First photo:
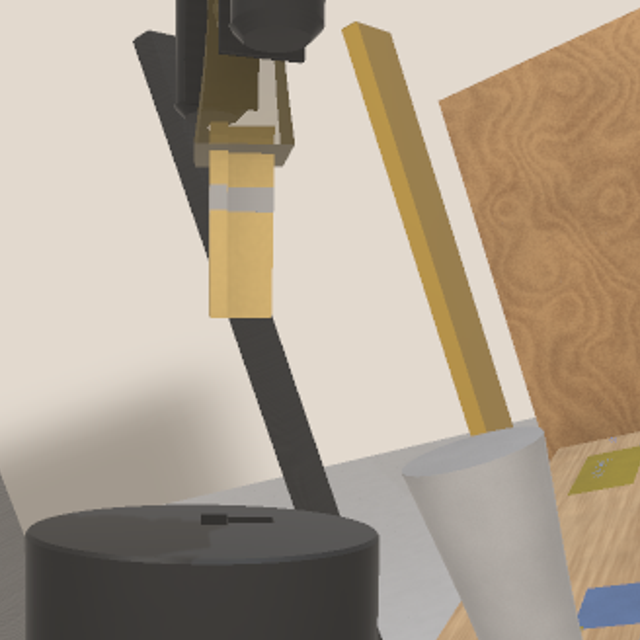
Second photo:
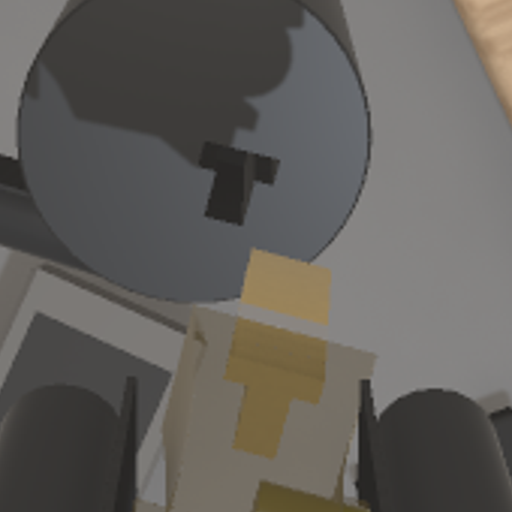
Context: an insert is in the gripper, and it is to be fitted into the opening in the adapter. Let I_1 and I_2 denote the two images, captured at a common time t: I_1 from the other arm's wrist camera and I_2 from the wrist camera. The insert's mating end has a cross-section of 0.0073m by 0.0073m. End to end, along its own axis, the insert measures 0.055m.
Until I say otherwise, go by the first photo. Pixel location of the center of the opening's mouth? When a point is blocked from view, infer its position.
[237, 519]
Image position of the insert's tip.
[239, 318]
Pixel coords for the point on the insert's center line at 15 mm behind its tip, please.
[241, 186]
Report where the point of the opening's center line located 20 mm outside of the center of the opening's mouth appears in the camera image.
[239, 343]
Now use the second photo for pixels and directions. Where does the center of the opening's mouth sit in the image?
[232, 186]
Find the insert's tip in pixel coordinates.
[281, 293]
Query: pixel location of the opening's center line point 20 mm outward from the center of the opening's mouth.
[229, 264]
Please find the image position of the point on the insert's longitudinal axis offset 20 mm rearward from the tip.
[266, 402]
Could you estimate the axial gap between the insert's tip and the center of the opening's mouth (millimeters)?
23
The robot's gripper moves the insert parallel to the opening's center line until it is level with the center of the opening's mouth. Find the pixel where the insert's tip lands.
[277, 198]
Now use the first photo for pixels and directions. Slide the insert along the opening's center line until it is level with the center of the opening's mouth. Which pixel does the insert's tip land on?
[237, 513]
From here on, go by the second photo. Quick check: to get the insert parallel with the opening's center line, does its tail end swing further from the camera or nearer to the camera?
Further
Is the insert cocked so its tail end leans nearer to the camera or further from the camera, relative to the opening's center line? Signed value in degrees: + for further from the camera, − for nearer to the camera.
-2
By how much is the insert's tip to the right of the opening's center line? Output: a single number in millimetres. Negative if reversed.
+5
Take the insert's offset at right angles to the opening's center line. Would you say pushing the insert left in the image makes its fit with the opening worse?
No
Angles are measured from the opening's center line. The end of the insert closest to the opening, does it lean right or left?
It leans right.
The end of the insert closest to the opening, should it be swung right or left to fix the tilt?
It should be swung left.
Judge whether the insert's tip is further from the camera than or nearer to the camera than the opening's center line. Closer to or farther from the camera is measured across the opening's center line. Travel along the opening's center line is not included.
Further
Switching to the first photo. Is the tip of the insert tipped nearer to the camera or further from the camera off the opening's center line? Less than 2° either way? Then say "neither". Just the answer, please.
Further
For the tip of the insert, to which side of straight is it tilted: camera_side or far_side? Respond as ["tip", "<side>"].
["tip", "far_side"]
